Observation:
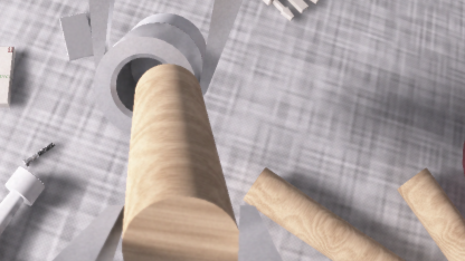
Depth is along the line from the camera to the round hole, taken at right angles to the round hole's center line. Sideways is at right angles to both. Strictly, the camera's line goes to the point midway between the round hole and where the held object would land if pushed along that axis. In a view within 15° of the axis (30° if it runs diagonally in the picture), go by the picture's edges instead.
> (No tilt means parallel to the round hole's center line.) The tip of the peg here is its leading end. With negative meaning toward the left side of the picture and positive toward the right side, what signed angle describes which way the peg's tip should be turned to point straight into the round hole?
+8°

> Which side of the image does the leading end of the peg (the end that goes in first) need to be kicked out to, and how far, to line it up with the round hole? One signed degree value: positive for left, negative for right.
-8°

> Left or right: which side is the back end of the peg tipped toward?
Right

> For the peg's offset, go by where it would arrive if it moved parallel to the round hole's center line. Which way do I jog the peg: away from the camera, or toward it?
away

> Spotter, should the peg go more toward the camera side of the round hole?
No

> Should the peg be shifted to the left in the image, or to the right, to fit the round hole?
It should be shifted to the left.

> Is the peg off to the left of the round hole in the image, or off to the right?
It's off to the right.

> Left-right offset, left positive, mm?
-9.5 mm
